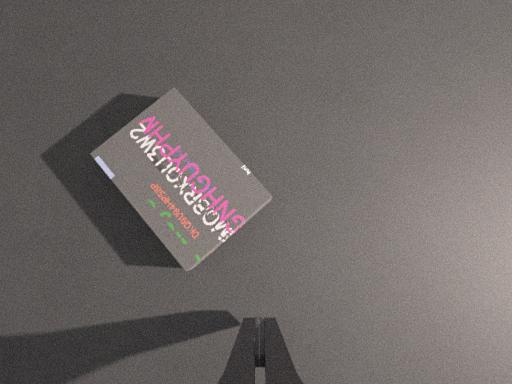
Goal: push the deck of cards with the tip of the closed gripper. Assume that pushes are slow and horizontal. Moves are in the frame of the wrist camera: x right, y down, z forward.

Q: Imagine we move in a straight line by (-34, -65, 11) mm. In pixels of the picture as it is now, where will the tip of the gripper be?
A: (199, 200)

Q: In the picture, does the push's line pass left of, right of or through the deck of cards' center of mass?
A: Through it

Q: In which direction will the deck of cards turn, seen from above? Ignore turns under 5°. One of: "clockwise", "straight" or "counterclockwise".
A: straight

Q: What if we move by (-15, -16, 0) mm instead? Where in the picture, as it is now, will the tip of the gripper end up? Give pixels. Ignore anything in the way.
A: (231, 292)

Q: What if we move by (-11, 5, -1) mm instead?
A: (239, 332)

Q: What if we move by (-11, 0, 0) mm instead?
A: (239, 322)
